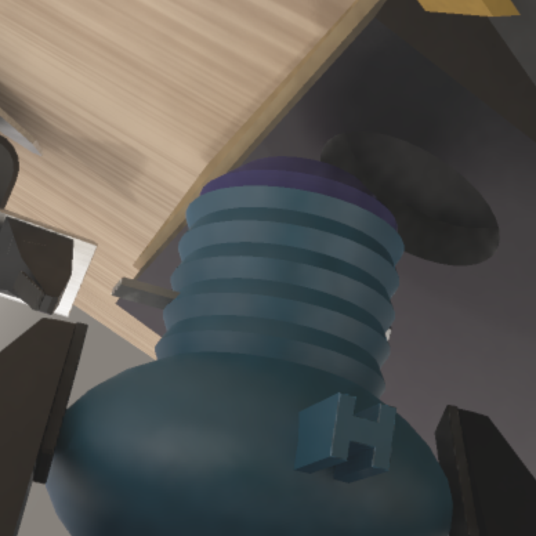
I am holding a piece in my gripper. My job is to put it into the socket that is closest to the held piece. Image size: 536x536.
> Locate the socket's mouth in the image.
[407, 201]

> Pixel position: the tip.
[302, 187]

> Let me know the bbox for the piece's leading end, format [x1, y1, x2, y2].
[238, 156, 368, 215]

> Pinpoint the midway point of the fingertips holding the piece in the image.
[266, 379]

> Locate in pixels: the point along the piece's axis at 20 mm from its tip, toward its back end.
[273, 350]

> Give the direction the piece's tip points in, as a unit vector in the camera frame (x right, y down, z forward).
[0.15, -0.88, 0.45]

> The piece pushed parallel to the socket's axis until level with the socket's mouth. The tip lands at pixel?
[325, 153]

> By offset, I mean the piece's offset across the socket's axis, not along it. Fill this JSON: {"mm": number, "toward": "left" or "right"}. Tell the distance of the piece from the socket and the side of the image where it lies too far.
{"mm": 11, "toward": "left"}

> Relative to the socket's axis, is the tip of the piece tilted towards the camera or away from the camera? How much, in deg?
1.5 degrees towards

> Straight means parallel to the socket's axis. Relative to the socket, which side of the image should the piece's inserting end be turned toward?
Right

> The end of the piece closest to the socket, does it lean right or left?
It leans left.

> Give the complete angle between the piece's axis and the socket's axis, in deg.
21.6
